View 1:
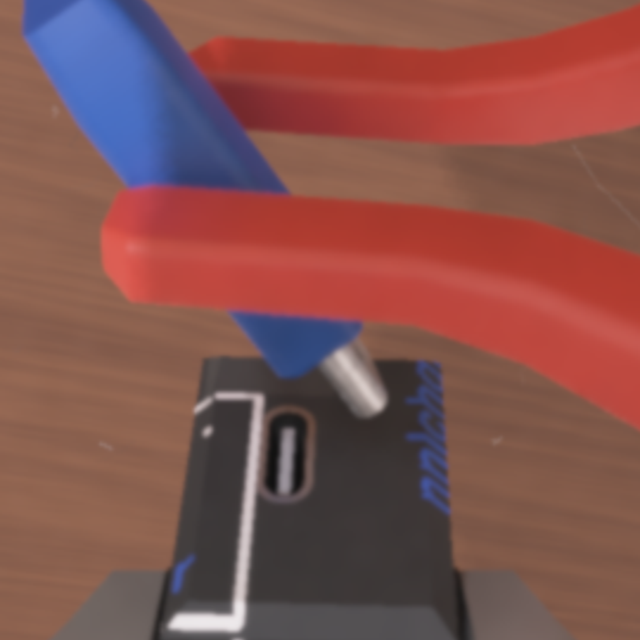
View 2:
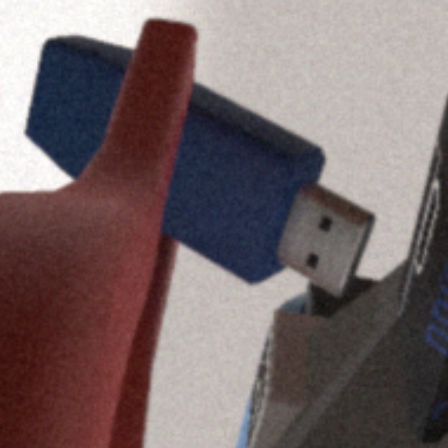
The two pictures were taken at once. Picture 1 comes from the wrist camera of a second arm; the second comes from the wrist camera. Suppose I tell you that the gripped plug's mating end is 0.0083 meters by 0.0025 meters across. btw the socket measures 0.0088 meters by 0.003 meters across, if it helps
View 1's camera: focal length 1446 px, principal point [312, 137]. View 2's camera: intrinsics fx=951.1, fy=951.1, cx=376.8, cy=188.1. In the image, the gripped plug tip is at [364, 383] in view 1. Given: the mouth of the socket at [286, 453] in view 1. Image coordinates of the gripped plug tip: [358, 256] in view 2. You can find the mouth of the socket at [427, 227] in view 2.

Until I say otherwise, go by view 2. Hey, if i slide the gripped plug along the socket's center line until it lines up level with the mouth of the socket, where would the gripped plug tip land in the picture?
[432, 265]
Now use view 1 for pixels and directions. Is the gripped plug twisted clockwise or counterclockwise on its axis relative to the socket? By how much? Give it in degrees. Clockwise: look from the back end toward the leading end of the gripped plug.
15° counterclockwise
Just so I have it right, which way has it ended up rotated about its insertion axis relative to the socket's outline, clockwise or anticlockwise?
Anticlockwise
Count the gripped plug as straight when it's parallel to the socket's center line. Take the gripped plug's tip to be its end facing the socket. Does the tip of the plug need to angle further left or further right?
Further left
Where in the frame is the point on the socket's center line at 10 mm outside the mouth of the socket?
[284, 345]
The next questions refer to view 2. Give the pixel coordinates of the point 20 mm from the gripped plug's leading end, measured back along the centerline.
[175, 154]
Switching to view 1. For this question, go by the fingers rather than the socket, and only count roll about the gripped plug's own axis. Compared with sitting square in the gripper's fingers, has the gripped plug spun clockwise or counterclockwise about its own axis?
Counterclockwise
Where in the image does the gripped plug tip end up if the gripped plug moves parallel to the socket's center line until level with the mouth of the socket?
[362, 451]
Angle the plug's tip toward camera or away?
away
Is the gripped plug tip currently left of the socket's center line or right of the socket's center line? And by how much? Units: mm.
5.5 mm right
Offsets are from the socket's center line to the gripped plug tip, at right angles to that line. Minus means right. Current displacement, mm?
-5.5 mm
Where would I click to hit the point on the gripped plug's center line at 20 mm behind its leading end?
[202, 173]
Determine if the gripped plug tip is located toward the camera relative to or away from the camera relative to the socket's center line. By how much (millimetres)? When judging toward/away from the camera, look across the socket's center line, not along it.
0.1 mm away
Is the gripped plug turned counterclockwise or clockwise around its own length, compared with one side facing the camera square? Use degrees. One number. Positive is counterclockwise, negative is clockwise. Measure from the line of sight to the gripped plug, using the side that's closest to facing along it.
-9
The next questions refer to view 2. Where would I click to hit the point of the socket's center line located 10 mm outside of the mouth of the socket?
[317, 214]
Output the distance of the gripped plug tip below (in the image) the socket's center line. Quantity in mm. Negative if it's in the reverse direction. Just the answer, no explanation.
+3.2
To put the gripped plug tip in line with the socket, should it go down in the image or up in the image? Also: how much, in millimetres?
3.2 mm up
